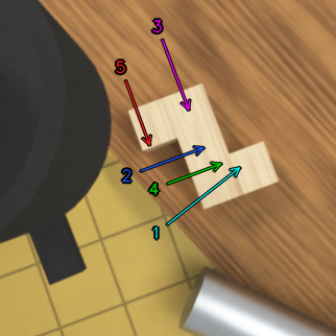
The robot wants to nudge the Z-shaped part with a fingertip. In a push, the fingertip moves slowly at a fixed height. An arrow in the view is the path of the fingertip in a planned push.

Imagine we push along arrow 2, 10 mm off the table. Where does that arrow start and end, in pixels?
From [140, 171] to [203, 147]

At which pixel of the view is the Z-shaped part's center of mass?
[202, 146]

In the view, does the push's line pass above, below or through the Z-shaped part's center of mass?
Through it

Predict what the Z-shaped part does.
It slides along with almost no turn.
